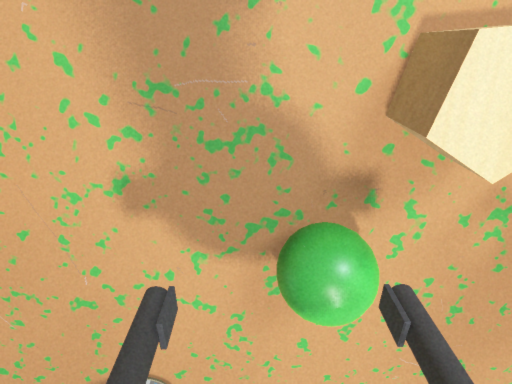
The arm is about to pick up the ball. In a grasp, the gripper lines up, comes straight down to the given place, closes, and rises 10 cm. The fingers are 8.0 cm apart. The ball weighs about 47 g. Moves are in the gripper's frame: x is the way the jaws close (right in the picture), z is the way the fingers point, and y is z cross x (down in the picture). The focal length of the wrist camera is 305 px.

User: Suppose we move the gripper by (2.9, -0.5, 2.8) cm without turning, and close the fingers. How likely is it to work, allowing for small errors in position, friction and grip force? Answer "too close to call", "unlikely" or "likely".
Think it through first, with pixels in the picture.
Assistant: Open fingertips: (251, 244) and (421, 242)
Their height above the table: 3.7 cm
Way in: clear.
The fingers overlap it by 0.7 cm from their tips.
They meet a corner or a slope.
That's too steep for friction to hold.
Answer: unlikely
